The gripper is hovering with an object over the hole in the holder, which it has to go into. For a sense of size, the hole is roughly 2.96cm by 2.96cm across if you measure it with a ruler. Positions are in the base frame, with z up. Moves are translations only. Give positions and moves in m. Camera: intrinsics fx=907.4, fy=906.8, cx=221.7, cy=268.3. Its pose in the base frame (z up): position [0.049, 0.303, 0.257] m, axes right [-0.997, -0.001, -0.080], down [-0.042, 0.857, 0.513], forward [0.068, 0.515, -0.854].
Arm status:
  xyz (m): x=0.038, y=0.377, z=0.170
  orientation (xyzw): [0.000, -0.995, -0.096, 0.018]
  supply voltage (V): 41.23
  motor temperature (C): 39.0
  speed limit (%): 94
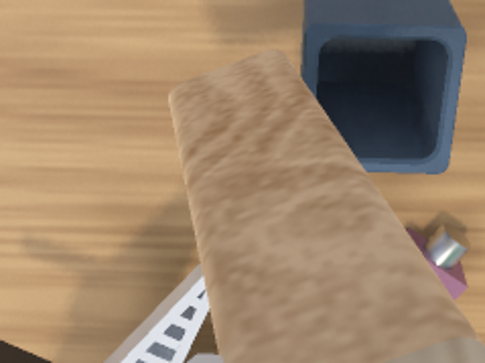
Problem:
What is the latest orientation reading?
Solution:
[0.000, -0.995, -0.096, 0.018]
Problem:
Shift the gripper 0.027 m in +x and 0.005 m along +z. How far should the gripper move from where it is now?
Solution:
x=0.027, y=0.000, z=0.005
